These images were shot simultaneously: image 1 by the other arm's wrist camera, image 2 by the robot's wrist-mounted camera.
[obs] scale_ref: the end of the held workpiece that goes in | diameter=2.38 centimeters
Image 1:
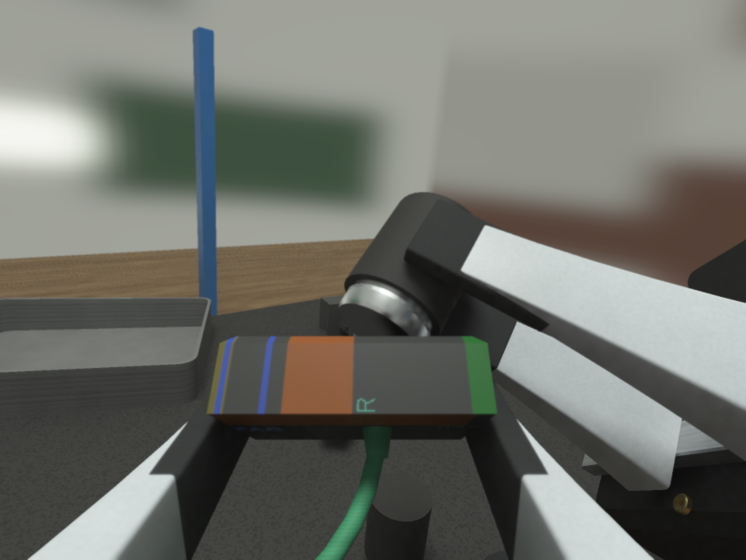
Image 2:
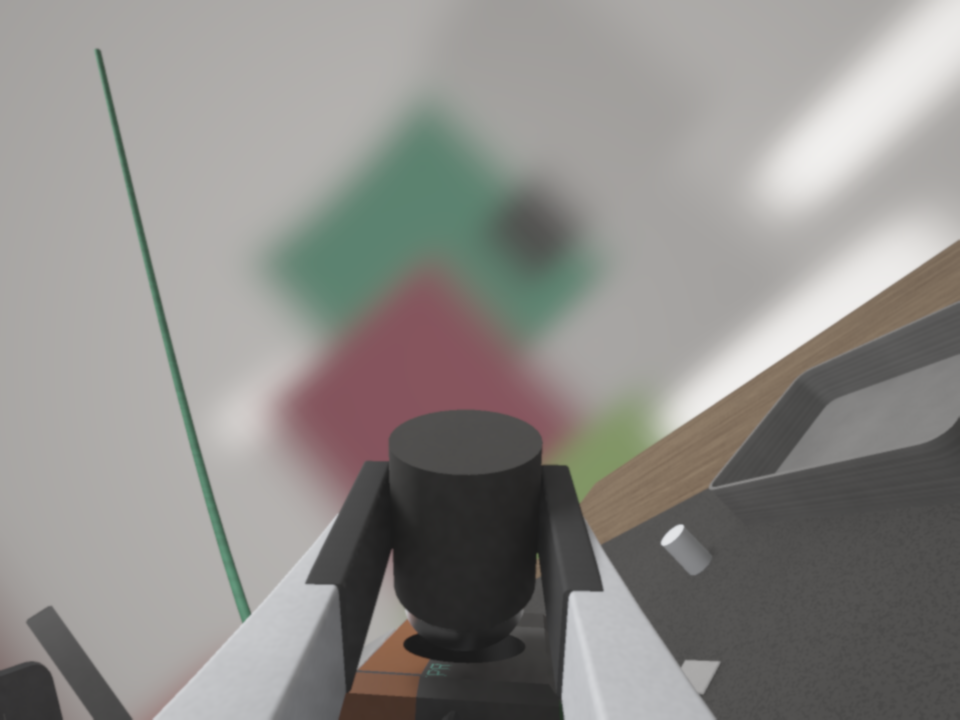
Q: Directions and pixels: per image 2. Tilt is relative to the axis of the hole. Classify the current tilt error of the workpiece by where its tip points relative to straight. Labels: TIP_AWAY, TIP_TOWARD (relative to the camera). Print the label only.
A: TIP_AWAY
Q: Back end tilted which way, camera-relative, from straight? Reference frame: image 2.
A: Toward the camera.
